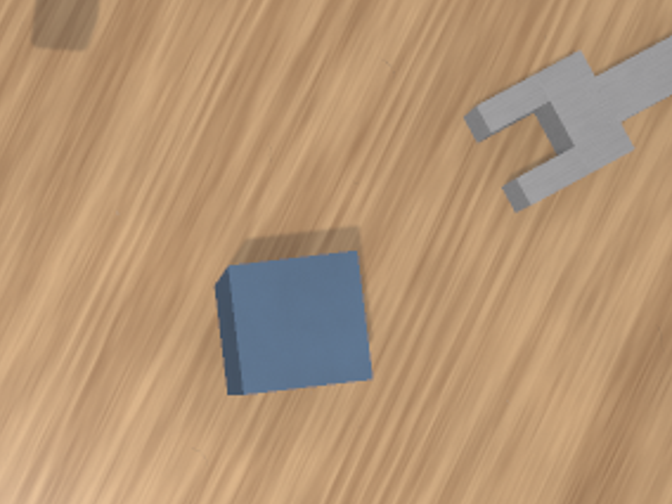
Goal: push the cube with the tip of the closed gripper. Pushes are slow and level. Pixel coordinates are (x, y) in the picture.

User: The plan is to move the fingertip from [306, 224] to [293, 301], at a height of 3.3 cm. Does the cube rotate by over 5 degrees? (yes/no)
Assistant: no

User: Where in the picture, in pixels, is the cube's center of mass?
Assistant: [287, 328]

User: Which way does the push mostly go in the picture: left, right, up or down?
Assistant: down
